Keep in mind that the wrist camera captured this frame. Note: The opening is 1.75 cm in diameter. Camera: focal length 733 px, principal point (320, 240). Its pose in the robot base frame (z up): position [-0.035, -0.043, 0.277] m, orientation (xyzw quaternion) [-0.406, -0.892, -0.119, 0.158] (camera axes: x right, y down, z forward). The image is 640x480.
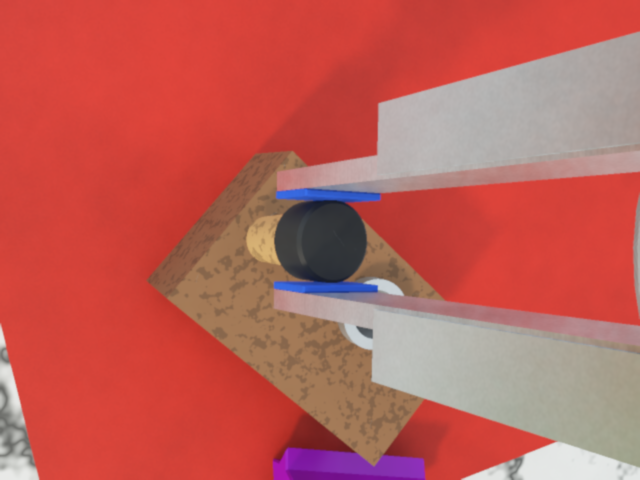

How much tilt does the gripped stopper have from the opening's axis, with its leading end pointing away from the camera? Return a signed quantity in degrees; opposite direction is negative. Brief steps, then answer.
If it were straight, the gripped stopper would be seen about 19° from end-on
It's seen about 27° from end-on
Its tail end leans 27 - 19 = 8° further from the camera, so its leading end points nearer to the camera
So: -8
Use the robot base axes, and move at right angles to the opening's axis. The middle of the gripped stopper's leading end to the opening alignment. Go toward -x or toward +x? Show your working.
Move toward the bottom of the picture ≈ 11.9 mm, along [0.93, 0.36, 0.00]
Move further from the camera ≈ 48.5 mm, along [-0.36, 0.93, 0.00]
x: 11.9 × 0.93 + 48.5 × -0.36 = -6.4 mm
So: -x
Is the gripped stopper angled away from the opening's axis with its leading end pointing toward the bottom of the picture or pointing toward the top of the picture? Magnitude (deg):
6 degrees down
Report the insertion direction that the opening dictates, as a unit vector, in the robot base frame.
[0.00, 0.00, -1.00]
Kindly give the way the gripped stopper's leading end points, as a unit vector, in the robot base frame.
[0.15, -0.07, -0.99]
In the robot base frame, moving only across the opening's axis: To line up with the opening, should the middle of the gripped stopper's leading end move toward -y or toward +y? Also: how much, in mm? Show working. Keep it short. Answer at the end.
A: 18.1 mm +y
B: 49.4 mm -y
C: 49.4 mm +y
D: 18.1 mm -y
Move toward the bottom of the picture ≈ 11.9 mm, along [0.93, 0.36, 0.00]
Move further from the camera ≈ 48.5 mm, along [-0.36, 0.93, 0.00]
y: 11.9 × 0.36 + 48.5 × 0.93 = 49.4 mm
So: C
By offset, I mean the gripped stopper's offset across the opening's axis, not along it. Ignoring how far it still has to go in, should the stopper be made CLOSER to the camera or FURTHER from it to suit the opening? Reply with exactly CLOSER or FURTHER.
FURTHER
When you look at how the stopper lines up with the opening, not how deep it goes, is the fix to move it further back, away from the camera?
Yes
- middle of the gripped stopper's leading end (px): (267, 239)
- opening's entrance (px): (376, 314)
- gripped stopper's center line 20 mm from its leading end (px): (297, 240)
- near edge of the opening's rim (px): (355, 307)
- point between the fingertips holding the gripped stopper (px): (311, 241)
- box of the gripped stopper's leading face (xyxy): [246, 216, 287, 262]
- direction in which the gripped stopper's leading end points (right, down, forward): [-0.52, -0.02, 0.86]
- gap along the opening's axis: 3.0 mm
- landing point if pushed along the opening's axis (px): (264, 238)
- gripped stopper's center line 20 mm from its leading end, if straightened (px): (288, 244)
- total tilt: 10 degrees
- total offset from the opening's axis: 49.9 mm
